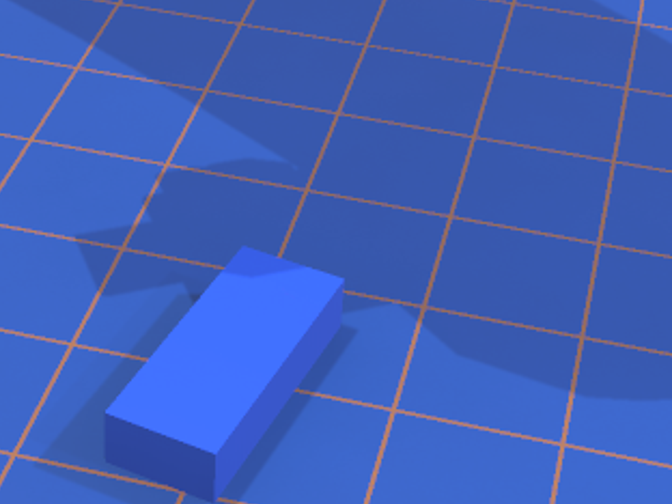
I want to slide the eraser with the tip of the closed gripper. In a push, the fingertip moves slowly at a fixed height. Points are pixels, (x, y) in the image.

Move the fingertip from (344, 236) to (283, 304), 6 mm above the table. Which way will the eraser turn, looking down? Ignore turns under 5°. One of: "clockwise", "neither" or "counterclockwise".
neither
